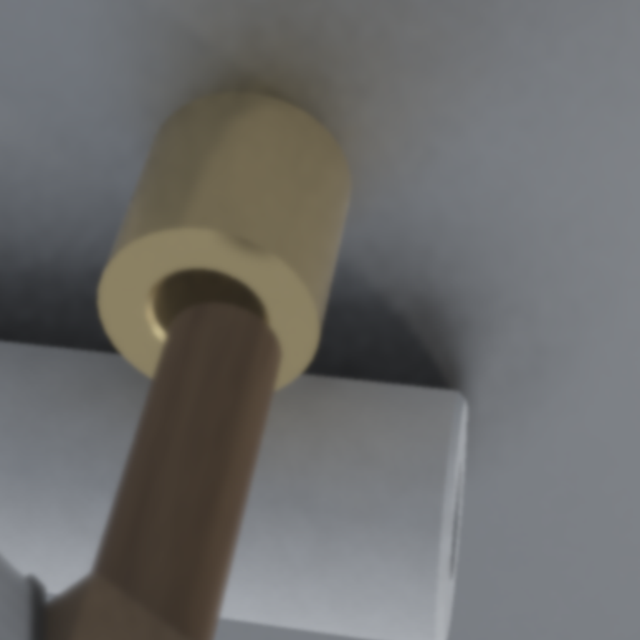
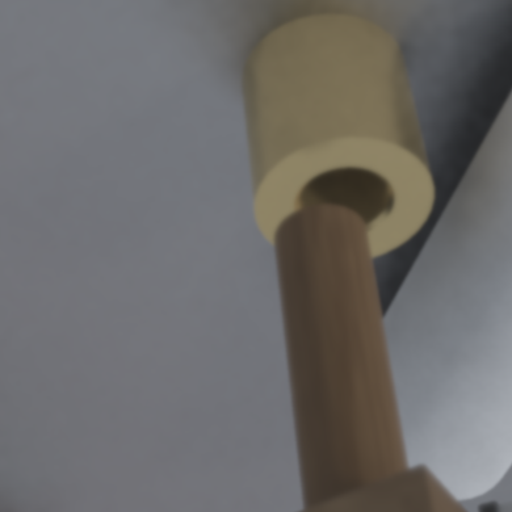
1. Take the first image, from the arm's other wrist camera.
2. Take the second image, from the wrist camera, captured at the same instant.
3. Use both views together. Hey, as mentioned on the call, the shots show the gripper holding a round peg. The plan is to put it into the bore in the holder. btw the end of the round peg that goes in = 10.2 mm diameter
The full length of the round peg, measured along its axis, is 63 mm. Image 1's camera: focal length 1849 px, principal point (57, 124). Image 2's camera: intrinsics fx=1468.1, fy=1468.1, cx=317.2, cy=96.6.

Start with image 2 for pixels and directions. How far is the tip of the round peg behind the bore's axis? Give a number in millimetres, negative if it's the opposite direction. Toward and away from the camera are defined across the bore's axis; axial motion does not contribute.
-5.7
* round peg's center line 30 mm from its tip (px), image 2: (352, 462)
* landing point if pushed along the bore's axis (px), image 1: (243, 276)
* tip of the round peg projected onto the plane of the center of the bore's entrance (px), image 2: (311, 173)
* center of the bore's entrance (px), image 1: (207, 316)
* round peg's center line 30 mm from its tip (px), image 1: (152, 603)
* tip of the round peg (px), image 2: (319, 229)
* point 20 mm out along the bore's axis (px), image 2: (366, 338)
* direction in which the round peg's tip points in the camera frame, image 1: [0.26, -0.57, 0.78]
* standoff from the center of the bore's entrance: 8.7 mm
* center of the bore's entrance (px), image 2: (344, 203)
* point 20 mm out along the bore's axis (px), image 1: (161, 469)
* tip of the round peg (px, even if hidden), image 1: (226, 339)
